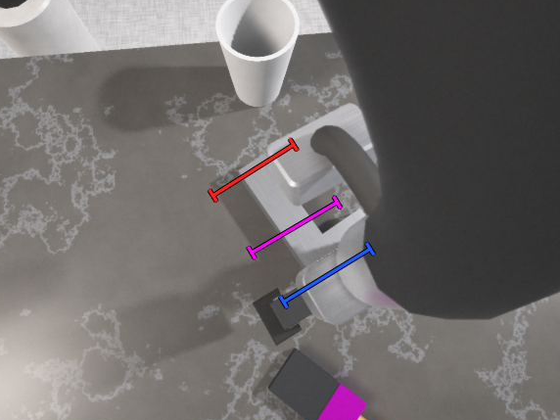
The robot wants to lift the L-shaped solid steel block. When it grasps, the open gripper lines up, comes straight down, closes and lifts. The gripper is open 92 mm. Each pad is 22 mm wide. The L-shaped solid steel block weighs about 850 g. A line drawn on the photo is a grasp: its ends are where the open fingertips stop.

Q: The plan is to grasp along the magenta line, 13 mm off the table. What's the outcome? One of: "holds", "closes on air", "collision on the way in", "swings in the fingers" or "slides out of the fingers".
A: holds
